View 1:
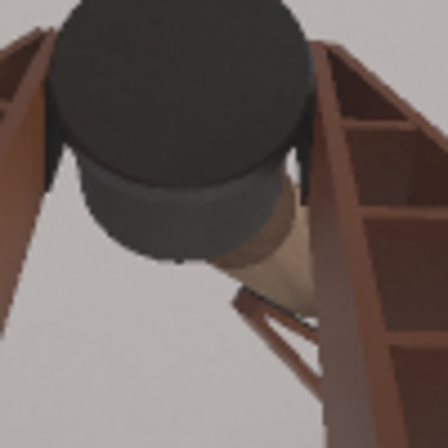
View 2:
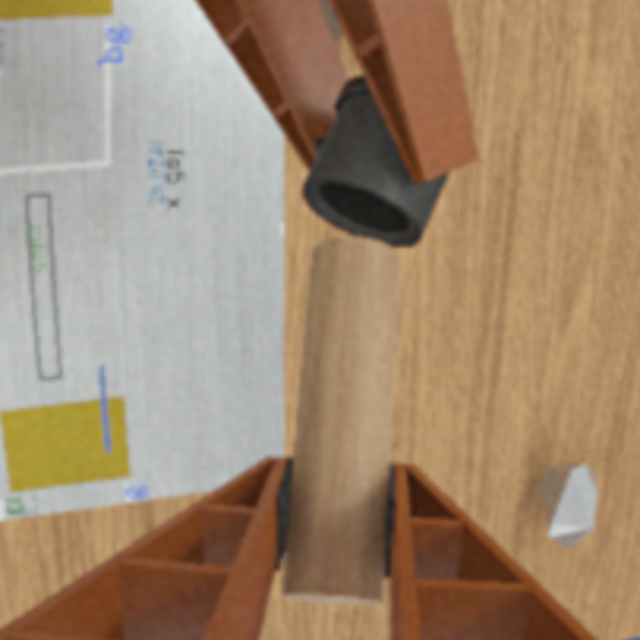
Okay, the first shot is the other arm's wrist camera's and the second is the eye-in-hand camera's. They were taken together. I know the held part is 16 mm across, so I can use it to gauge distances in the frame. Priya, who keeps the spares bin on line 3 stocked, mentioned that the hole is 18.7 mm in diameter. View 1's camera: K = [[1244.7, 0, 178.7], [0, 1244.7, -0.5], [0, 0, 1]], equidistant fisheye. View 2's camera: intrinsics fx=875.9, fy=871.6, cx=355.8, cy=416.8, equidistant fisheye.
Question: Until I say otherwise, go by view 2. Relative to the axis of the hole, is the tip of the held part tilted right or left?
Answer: Left

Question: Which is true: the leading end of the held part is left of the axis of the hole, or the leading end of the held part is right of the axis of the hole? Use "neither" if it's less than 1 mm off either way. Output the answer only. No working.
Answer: Right

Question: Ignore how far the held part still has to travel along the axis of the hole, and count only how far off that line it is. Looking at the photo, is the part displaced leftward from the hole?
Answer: No

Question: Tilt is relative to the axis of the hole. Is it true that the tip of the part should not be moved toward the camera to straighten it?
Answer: No

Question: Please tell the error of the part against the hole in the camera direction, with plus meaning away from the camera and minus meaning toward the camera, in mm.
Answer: -6 mm

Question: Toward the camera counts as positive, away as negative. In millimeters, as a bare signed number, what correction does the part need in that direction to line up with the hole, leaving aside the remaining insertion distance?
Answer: -6
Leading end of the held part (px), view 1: x=235, y=207
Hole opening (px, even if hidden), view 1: x=181, y=167
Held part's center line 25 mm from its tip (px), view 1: x=274, y=240
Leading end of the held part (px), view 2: x=355, y=258
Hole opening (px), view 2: x=360, y=214
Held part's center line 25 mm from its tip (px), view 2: x=346, y=390
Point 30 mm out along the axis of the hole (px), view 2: x=297, y=355
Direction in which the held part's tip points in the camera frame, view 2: [0.06, -0.95, 0.30]
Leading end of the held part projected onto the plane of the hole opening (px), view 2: x=378, y=207
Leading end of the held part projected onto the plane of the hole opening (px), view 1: x=238, y=170

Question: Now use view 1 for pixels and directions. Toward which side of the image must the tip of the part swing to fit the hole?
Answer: Right

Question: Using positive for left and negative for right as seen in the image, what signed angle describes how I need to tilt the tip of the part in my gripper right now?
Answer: -15°

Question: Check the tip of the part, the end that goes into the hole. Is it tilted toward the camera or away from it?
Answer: Toward the camera

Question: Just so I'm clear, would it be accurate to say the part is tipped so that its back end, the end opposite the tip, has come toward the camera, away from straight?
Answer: No
